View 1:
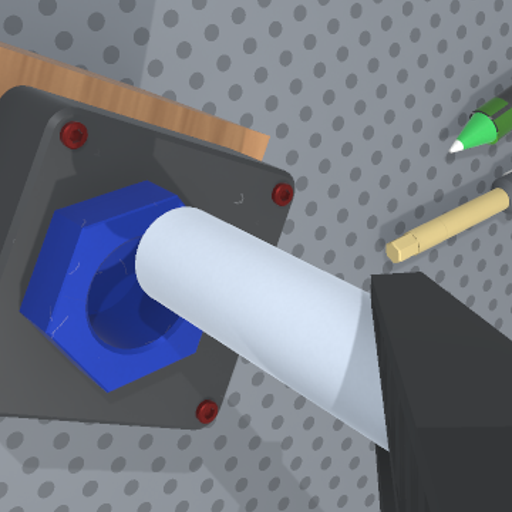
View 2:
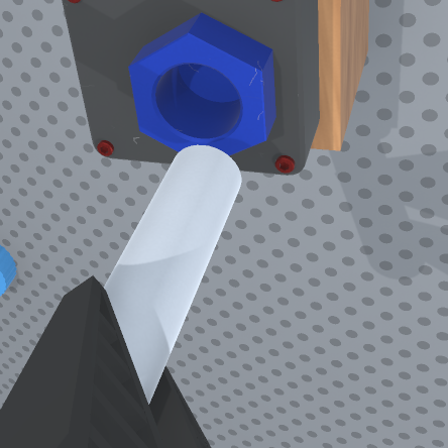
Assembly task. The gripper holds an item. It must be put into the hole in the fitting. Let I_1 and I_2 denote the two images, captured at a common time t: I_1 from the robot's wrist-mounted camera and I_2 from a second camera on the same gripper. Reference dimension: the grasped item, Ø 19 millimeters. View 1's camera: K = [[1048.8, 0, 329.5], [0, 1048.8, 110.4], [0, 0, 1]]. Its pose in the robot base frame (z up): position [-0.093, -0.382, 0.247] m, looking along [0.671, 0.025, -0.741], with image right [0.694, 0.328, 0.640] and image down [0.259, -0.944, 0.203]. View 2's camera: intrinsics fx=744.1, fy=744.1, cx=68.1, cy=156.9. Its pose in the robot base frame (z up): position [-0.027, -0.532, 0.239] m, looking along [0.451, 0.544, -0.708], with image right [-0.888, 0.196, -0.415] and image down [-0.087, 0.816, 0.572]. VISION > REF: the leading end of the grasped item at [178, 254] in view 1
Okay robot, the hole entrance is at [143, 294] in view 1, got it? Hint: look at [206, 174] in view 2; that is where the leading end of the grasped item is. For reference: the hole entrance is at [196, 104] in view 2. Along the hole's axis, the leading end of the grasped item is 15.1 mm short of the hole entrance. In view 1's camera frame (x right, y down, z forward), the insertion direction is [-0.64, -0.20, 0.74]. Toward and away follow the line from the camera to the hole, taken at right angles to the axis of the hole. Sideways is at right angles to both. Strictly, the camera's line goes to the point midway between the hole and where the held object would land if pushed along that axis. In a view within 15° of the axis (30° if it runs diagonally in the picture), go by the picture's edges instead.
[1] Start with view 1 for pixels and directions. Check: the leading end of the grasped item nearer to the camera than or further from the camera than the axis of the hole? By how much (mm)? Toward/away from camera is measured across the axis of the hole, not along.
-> Nearer, 9 mm
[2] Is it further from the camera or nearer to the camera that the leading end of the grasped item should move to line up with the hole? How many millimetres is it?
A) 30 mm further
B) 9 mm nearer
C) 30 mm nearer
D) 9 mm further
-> D
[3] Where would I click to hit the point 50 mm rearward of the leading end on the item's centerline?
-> [348, 351]
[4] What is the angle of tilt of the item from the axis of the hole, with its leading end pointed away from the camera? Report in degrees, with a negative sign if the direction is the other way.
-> 0
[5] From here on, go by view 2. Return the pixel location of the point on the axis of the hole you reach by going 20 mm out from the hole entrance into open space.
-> [173, 144]
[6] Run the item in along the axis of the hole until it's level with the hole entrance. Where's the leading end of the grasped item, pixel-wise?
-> [221, 142]
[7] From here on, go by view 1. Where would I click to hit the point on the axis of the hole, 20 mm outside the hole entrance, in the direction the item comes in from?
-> [196, 329]
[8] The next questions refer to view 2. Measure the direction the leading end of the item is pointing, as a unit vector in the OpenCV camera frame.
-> [0.41, -0.57, 0.71]
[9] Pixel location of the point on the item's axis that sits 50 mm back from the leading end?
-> [141, 307]
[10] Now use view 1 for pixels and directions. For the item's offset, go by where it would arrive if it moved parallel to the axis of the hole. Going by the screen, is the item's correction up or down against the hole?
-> The correction is down on the screen.
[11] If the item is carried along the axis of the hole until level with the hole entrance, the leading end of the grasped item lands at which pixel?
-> [139, 231]
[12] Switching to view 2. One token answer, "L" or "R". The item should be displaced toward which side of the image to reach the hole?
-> L
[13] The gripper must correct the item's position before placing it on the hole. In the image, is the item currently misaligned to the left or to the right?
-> To the right
